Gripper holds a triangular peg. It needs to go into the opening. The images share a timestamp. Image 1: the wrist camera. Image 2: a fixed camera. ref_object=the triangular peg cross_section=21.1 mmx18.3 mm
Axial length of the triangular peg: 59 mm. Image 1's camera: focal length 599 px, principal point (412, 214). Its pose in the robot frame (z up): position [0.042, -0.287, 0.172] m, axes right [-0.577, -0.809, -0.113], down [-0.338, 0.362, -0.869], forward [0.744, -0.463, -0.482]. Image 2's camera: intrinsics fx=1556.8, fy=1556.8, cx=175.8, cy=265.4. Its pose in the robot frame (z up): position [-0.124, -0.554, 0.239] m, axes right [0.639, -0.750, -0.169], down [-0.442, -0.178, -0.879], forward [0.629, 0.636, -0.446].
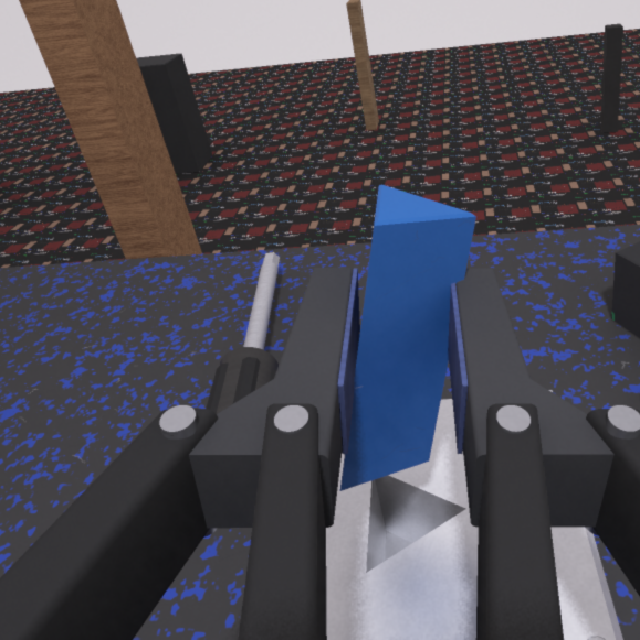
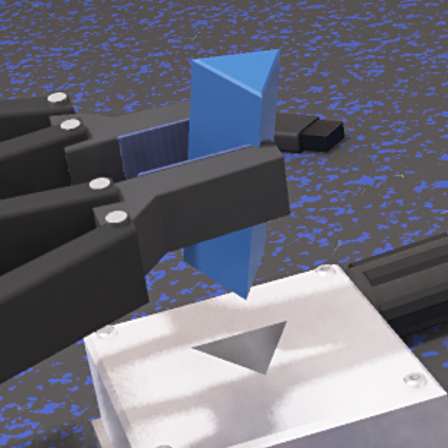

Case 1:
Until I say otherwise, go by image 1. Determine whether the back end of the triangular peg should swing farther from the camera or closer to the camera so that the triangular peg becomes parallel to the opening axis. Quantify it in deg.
5° closer
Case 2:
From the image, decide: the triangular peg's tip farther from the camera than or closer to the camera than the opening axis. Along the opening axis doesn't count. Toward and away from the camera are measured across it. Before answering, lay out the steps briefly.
Image 1: leading end at (372, 457), opening at (401, 513)
Image 2: leading end at (231, 271), opening at (247, 347)
Let g be the gap along the axis, d the offset away from image 1's camera, and s the offset to the right in image 1
s ≈ -3.8 mm
In image 1 it looks 12.0 mm out along the axis: 0.57 g + 0.82 d + 0.02 s = 12.0
In image 2 it looks 19.0 mm out along the axis: 0.87 g + 0.2 d - 0.46 s = 19.0
Solving: g = 19.6 mm, d = 1.1 mm
Final answer: Farther
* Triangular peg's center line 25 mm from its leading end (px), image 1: (387, 360)
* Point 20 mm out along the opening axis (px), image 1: (390, 455)
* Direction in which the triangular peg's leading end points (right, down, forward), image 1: [-0.14, 0.92, 0.35]
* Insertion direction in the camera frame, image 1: [0.11, 0.87, 0.48]
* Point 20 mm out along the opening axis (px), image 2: (235, 277)
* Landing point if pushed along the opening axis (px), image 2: (243, 340)
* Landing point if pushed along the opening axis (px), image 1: (385, 514)
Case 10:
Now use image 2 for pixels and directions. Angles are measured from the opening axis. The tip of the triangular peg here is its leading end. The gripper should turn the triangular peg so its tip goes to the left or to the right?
So the tip goes to the right.
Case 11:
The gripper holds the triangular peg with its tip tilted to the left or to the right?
The tip is tilted to the left.
